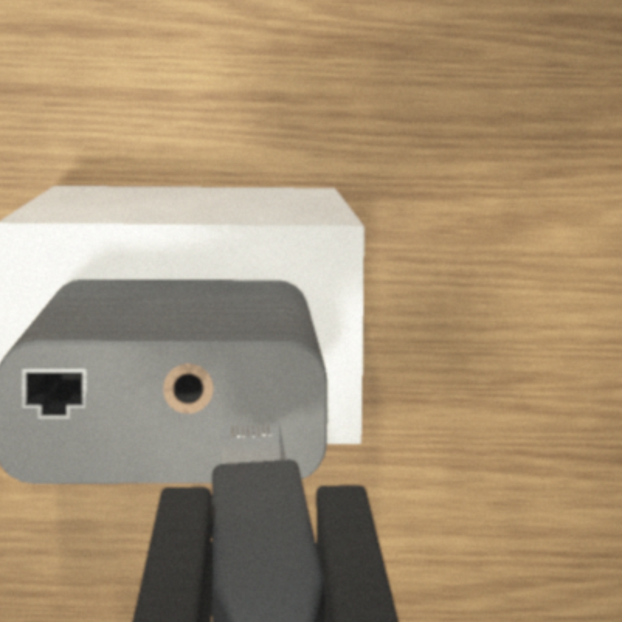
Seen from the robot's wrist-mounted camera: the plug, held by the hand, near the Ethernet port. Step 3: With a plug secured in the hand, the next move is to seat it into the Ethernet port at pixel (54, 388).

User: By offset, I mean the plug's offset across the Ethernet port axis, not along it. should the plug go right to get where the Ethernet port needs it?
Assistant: no
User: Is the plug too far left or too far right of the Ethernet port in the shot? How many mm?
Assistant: Right, 41 mm
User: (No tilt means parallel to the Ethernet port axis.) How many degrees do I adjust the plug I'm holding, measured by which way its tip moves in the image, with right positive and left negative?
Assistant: 3°
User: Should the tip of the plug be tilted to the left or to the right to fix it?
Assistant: The tip should be tilted to the right.
